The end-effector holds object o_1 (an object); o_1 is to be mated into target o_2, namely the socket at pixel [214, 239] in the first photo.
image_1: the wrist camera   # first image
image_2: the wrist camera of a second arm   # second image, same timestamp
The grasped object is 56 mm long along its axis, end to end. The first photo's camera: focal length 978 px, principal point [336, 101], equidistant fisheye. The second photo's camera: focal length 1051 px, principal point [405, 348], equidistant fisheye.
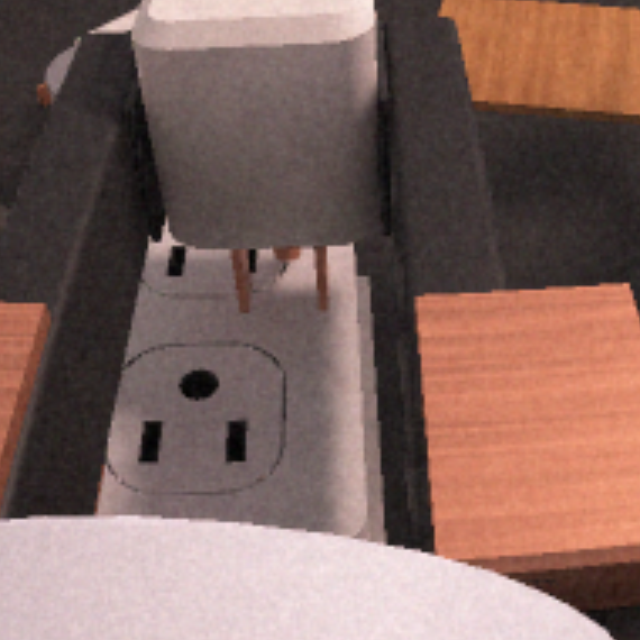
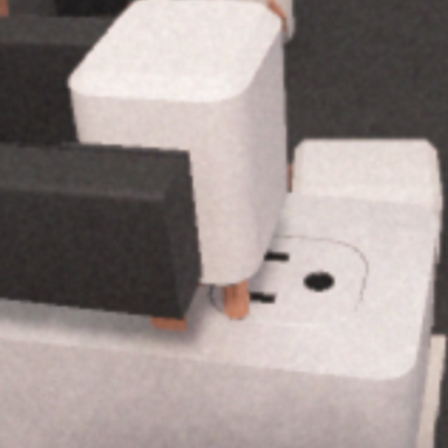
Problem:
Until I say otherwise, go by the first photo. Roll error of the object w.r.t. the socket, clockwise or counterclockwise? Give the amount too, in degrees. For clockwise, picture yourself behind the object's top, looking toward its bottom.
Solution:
Clockwise, 1°
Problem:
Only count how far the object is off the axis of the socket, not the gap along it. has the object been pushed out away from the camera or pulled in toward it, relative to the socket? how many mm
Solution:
pulled in toward the camera, 14.5 mm
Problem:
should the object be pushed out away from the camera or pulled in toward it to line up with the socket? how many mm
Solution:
pushed out away from the camera, 14.5 mm
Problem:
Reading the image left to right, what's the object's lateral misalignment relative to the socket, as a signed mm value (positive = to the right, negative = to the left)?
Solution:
+11.3 mm
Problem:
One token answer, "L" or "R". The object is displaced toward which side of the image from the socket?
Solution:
R
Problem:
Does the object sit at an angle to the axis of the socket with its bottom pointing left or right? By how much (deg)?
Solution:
0°
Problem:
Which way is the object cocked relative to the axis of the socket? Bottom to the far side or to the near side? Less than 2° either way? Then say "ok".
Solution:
ok
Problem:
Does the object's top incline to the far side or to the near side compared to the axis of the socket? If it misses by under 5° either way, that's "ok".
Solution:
ok
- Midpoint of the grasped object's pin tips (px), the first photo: [286, 278]
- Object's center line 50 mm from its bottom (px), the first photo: [258, 13]
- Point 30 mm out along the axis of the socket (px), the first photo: [192, 100]
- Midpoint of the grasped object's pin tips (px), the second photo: [206, 308]
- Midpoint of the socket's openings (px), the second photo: [289, 278]
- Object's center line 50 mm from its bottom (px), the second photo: [180, 66]
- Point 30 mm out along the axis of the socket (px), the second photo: [282, 146]
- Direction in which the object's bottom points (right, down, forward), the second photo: [-0.03, 0.73, 0.68]
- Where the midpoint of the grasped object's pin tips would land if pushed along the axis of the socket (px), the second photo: [207, 317]
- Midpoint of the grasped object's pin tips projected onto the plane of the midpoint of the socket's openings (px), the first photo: [287, 286]
